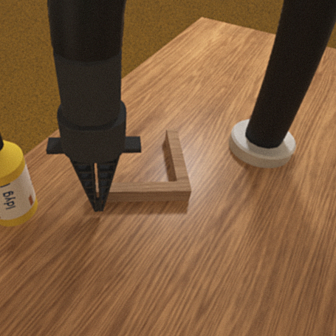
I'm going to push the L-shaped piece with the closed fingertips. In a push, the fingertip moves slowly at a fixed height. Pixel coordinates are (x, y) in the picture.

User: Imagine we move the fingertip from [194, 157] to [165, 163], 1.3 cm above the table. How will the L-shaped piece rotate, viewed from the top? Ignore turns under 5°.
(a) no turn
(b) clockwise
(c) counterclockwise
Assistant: c

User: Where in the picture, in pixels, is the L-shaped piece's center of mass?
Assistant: [157, 175]
